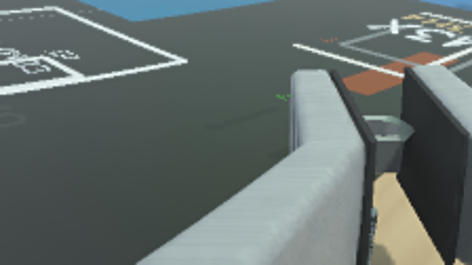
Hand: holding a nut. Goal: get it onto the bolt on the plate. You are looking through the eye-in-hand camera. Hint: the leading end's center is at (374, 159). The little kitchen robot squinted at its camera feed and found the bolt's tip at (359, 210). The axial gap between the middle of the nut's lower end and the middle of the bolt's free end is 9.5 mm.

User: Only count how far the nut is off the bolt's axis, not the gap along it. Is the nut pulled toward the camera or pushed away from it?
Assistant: pulled

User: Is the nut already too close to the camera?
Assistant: Yes
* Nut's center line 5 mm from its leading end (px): (379, 128)
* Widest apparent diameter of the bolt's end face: 39 px
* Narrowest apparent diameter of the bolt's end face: 17 px
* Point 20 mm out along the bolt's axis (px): (375, 87)
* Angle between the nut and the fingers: 89°
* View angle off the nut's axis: 66°
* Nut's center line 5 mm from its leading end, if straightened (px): (379, 128)
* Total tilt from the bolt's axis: 1°
